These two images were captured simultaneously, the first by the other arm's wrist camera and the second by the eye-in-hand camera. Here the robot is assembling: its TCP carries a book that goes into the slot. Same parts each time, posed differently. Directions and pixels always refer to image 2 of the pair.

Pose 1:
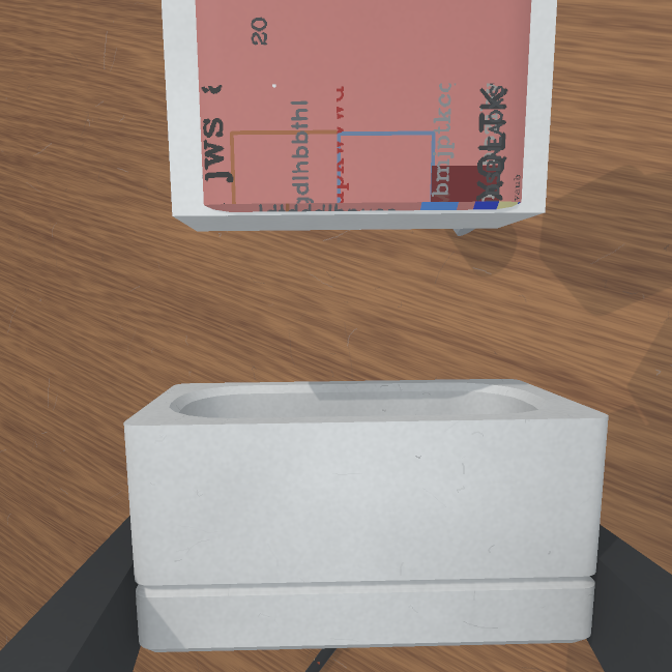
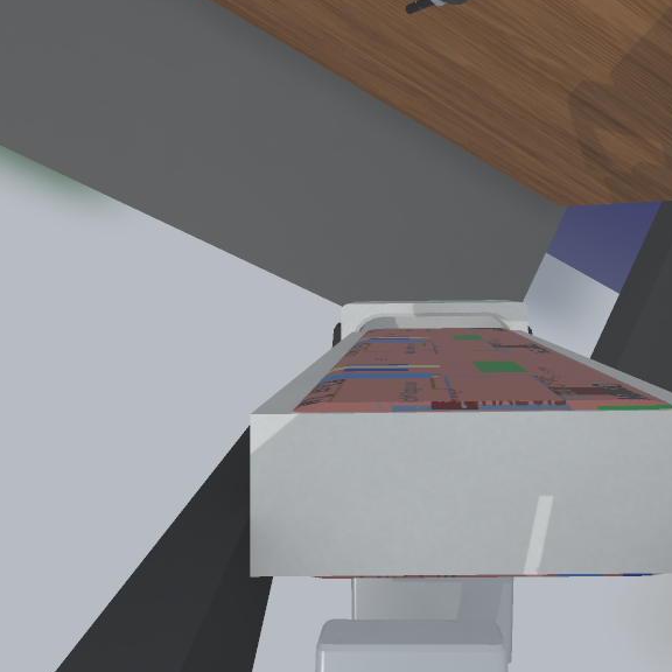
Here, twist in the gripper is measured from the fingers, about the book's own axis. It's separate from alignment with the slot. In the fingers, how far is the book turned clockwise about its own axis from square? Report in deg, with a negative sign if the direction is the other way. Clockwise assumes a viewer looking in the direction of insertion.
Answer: 0

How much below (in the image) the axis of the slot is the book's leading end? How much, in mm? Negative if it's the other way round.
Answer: 0.0

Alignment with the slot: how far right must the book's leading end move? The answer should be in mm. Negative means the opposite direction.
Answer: 0.0

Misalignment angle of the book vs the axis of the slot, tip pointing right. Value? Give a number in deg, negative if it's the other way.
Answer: 0

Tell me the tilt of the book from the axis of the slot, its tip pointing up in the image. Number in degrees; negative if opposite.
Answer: 0

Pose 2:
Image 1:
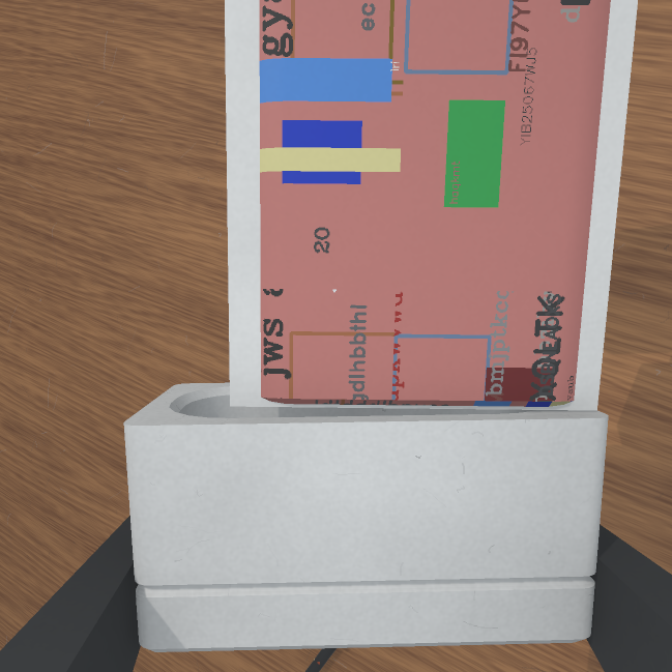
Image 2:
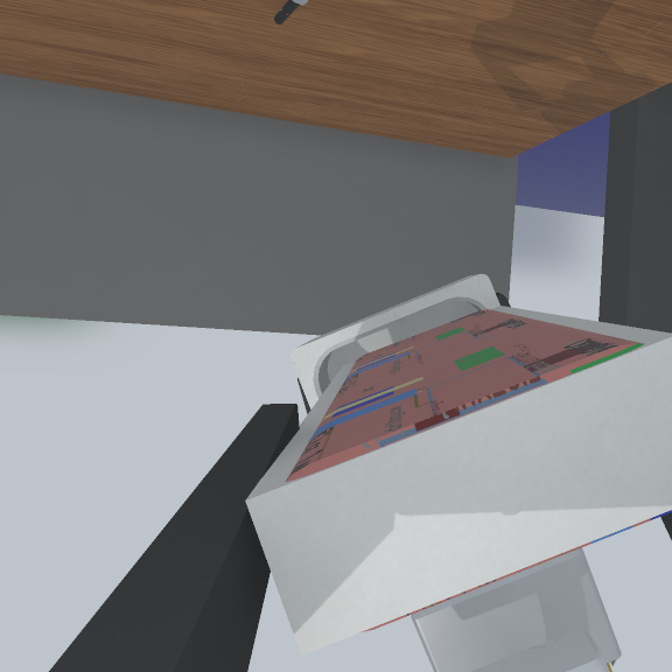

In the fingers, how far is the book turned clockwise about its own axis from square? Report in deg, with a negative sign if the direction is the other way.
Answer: -20

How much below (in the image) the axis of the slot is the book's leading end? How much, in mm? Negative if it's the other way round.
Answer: 0.1

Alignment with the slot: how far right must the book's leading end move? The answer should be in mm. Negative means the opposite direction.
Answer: -8.6

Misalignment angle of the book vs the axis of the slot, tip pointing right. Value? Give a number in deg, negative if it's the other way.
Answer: -1

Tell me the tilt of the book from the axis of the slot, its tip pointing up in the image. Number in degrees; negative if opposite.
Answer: 0

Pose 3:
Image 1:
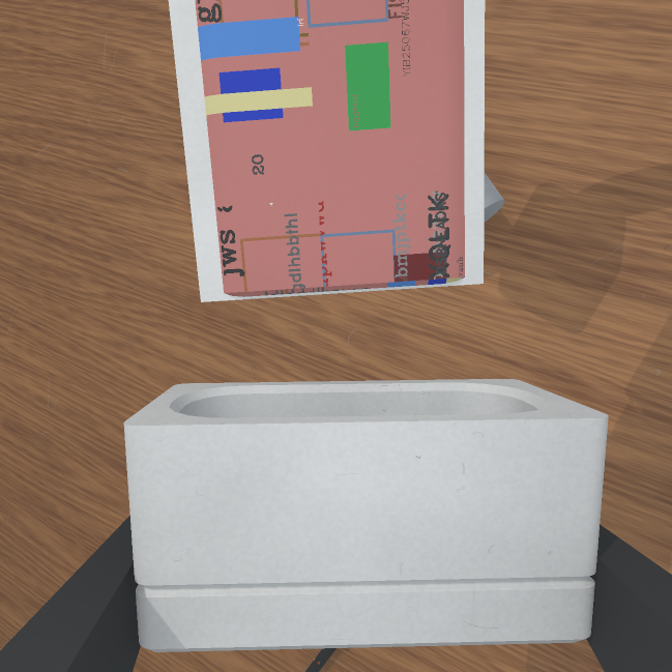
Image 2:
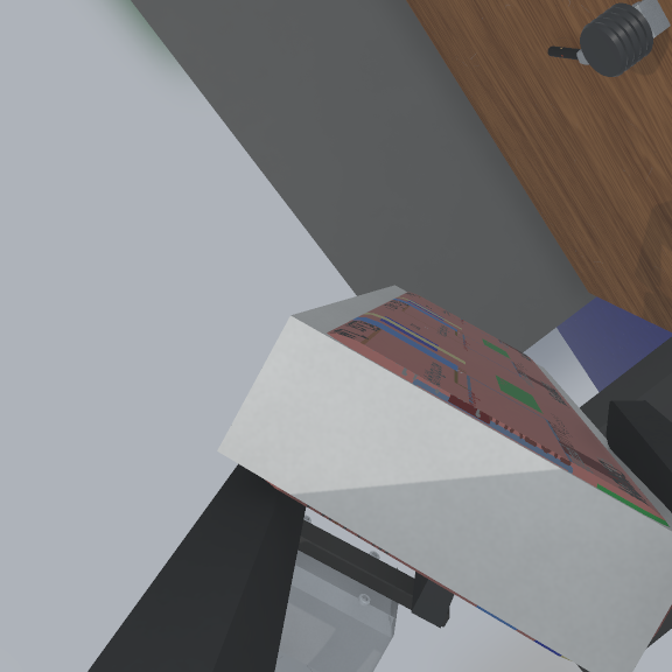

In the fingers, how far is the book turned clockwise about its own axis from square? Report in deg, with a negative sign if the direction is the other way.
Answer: 29

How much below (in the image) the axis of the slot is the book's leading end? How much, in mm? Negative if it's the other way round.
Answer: -20.9

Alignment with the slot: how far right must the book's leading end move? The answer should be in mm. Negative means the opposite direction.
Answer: -9.9

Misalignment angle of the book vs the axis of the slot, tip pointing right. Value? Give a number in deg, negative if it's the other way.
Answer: 4

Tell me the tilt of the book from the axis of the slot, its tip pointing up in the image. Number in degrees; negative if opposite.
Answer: 1
